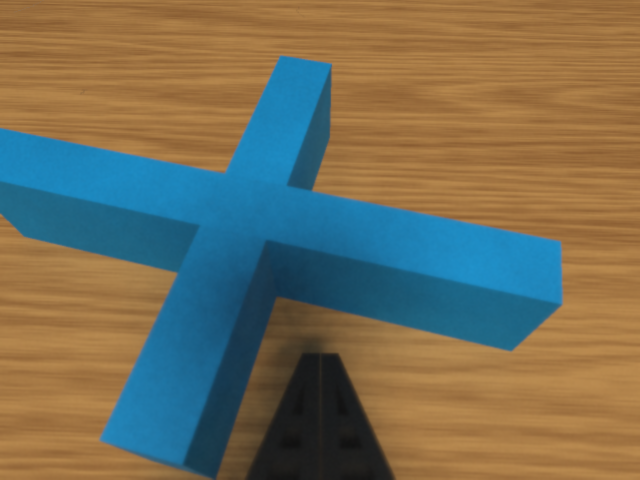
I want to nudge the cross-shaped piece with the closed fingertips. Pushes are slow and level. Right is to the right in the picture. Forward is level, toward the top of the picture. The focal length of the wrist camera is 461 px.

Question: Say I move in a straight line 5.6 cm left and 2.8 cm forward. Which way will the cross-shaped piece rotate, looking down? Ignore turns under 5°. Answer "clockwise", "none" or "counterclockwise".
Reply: clockwise

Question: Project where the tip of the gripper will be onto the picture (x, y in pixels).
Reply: [104, 271]

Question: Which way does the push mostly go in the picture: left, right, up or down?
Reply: left

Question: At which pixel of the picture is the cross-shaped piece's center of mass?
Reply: [252, 238]

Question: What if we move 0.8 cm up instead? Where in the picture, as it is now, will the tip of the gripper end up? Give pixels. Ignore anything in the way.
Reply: [320, 373]
